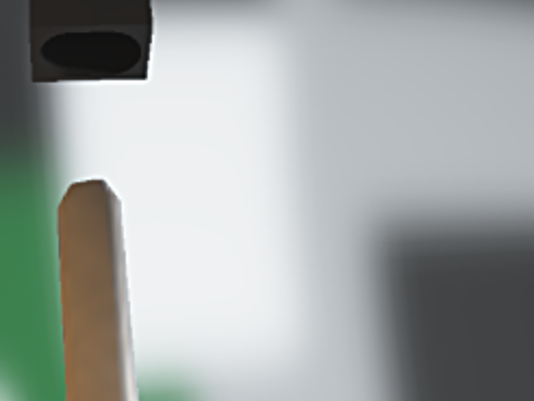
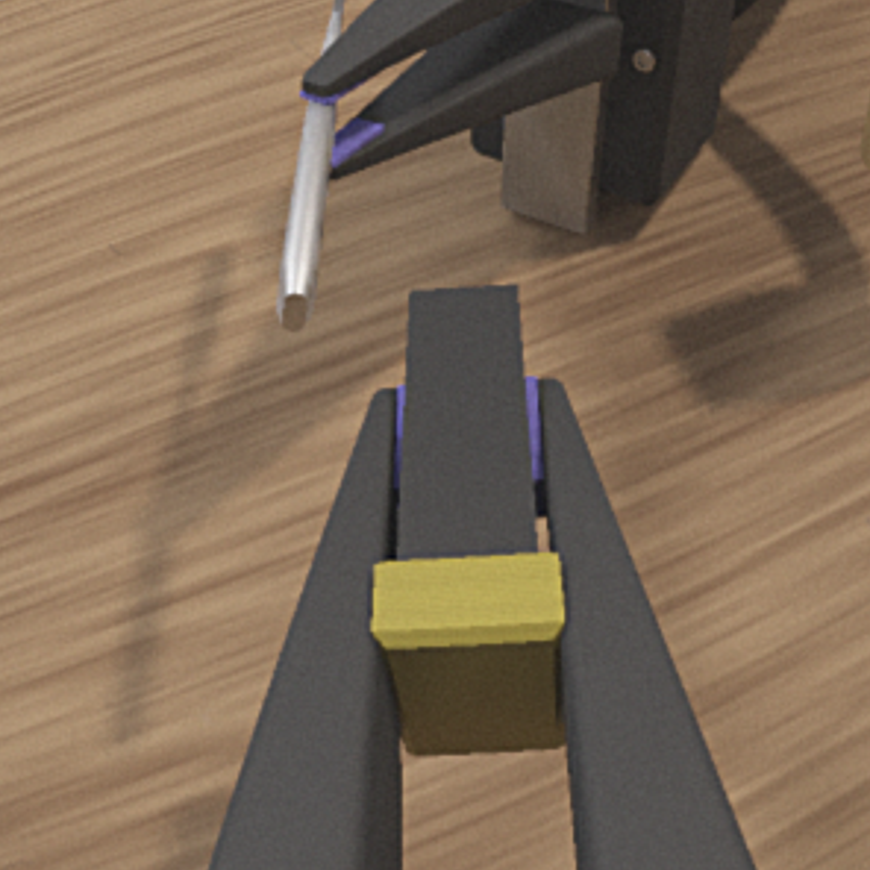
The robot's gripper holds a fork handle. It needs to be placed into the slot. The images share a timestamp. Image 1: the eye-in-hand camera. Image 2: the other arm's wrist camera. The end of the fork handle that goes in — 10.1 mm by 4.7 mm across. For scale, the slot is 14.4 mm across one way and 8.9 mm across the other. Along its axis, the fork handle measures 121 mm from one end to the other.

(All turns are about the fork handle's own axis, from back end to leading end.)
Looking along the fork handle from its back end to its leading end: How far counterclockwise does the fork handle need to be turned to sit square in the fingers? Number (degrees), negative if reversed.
-10
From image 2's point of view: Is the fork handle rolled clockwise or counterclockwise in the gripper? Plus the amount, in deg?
Clockwise, 10 degrees
